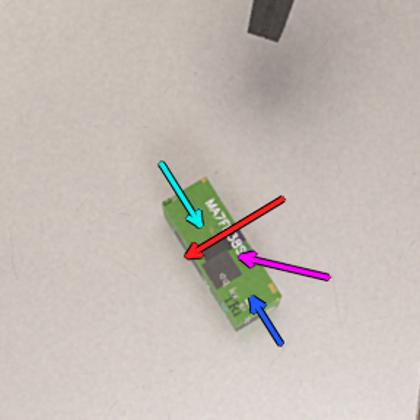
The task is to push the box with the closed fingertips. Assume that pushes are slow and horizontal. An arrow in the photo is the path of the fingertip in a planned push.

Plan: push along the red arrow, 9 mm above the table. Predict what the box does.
It slides, and turns counterclockwise by about 45° (seen from above).
